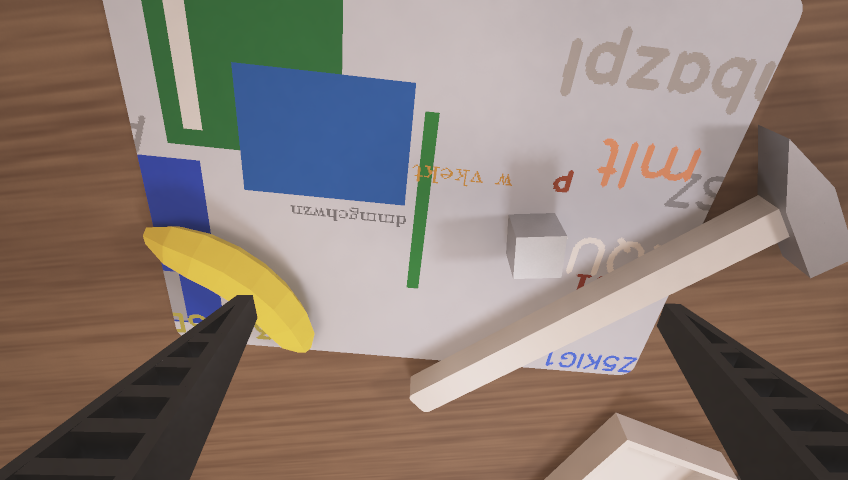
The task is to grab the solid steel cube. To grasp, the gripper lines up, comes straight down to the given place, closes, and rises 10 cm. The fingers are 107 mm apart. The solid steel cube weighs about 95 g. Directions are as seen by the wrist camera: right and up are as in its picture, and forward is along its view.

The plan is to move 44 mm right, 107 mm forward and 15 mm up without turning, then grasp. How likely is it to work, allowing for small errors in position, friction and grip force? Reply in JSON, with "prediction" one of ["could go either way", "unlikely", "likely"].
{"prediction": "likely"}

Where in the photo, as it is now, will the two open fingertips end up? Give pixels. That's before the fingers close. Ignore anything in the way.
[422, 244] and [635, 249]
